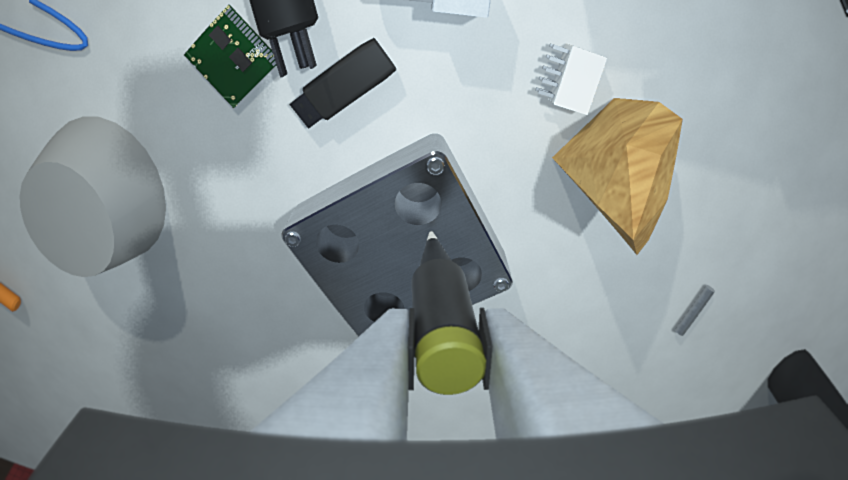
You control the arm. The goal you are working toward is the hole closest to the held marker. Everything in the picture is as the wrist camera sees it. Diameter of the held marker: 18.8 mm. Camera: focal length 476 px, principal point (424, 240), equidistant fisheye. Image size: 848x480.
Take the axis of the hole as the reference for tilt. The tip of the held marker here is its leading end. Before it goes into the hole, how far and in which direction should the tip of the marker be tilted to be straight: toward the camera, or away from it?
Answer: 4.1° toward the camera
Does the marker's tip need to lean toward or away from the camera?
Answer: It needs to lean toward the camera.
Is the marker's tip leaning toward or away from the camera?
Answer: It's leaning away from the camera.
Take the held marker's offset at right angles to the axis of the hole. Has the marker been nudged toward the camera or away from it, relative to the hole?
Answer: Away from it
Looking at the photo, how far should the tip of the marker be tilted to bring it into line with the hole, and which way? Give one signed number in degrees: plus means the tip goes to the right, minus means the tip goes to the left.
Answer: 2.8°
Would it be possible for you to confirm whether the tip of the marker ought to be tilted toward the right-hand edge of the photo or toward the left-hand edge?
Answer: It ought to be tilted toward the right-hand edge.
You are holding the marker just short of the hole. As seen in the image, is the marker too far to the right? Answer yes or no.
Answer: Yes
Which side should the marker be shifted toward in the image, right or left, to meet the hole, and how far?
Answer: Left, 5.5 mm
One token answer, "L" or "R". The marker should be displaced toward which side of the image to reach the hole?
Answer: L
